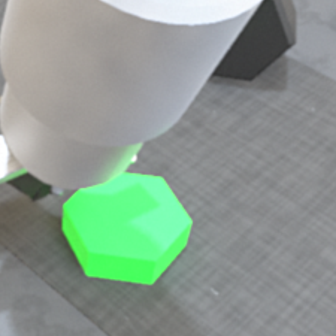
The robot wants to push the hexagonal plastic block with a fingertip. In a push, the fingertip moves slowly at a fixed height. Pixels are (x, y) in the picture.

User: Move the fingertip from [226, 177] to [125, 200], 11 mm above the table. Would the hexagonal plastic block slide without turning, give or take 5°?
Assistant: No.
